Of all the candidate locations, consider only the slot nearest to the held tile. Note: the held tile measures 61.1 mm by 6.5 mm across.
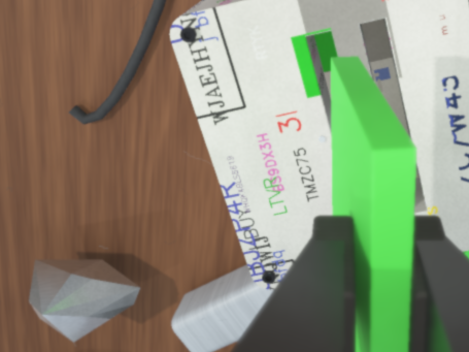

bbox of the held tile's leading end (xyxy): [330, 56, 357, 278]
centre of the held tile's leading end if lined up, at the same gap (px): (344, 172)
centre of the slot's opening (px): (344, 134)
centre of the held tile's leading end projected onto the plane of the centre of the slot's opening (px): (344, 135)
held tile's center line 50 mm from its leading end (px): (385, 309)
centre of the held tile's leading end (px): (344, 174)
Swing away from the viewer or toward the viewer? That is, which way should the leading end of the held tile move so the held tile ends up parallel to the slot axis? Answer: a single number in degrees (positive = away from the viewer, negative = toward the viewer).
-1
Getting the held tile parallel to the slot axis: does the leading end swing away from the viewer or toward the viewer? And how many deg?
toward, 1°
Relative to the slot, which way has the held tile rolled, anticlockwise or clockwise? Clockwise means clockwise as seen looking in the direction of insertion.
clockwise
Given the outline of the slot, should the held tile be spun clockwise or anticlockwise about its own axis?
anticlockwise
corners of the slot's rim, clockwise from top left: (305, 36), (331, 30), (378, 221), (355, 225)
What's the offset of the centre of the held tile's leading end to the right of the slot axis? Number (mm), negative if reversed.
0.1
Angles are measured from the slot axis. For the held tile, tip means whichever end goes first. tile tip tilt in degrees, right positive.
-8
